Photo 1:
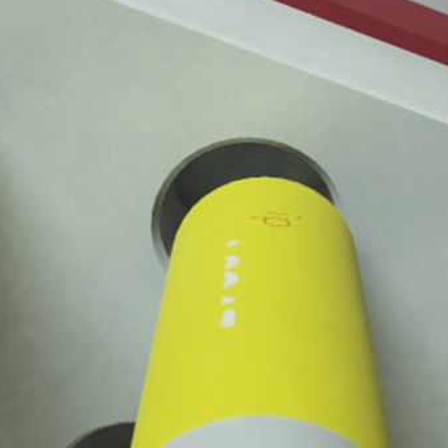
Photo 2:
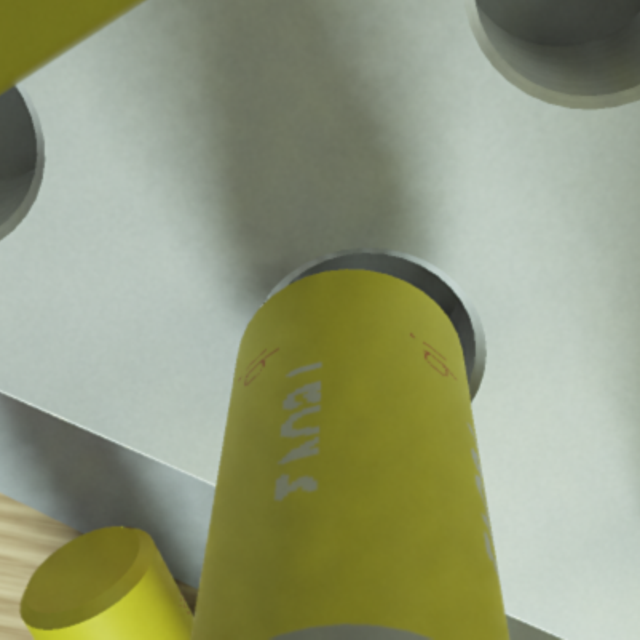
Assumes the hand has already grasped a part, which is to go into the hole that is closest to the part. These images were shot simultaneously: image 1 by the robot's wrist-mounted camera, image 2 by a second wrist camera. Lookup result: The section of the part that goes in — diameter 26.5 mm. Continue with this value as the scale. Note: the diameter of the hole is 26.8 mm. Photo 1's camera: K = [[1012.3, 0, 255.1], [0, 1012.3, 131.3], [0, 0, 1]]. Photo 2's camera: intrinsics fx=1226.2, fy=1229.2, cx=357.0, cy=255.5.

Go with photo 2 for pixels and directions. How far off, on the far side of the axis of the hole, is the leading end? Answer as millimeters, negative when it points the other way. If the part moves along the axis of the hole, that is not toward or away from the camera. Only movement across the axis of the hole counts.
-2
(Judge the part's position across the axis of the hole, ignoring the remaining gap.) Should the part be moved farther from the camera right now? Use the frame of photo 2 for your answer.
Yes
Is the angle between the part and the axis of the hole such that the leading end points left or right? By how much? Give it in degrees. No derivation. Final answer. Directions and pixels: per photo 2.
0°
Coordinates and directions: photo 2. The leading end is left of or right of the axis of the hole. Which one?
left
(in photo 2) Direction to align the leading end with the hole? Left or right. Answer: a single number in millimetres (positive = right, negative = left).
2
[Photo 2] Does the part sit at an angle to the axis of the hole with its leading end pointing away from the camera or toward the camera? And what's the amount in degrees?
toward, 1°
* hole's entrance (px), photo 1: (248, 228)
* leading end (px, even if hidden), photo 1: (264, 257)
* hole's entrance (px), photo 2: (367, 356)
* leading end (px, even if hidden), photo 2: (350, 362)
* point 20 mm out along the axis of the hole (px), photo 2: (368, 446)
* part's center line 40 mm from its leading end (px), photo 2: (350, 593)
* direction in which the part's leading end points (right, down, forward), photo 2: [-0.01, -0.43, 0.90]
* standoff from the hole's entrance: 5 mm
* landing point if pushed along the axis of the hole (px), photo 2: (350, 340)
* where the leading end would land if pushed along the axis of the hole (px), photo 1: (264, 240)
